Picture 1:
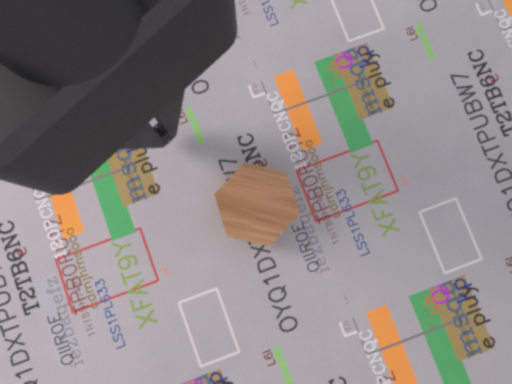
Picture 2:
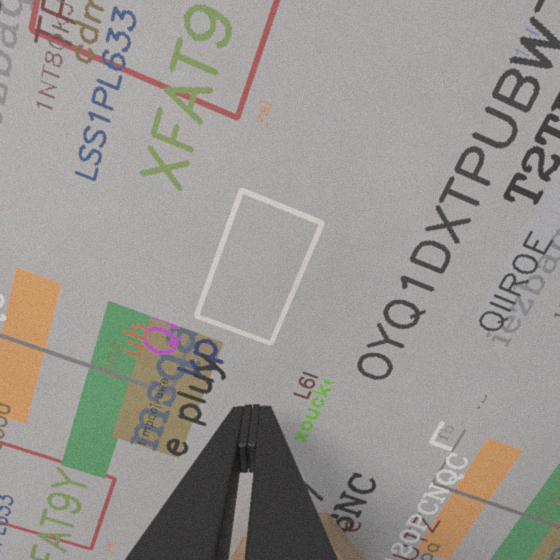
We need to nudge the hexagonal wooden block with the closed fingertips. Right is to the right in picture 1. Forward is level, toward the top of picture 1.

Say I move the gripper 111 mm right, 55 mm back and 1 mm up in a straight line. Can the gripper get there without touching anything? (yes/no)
no
